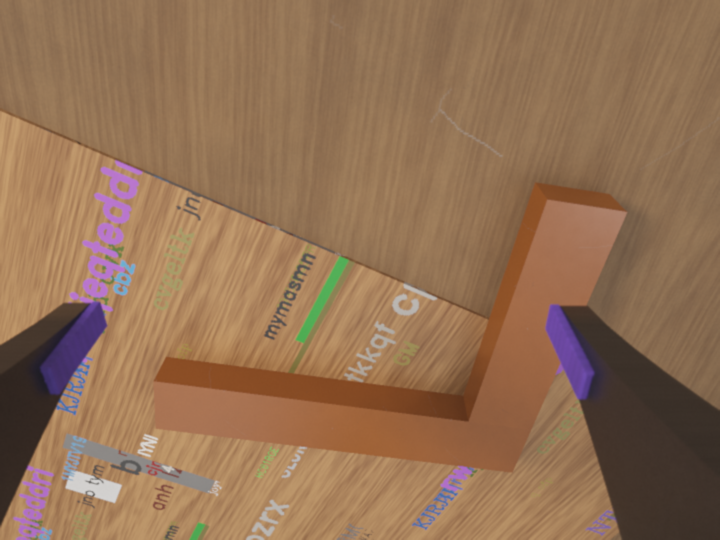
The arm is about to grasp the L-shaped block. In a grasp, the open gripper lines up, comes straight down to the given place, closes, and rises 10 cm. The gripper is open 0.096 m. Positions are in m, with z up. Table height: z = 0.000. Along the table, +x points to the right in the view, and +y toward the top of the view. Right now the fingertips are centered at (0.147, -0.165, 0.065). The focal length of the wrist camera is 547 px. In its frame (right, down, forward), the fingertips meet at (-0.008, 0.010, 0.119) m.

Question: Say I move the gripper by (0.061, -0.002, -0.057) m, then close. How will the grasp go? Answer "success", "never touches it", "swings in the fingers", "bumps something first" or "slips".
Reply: success
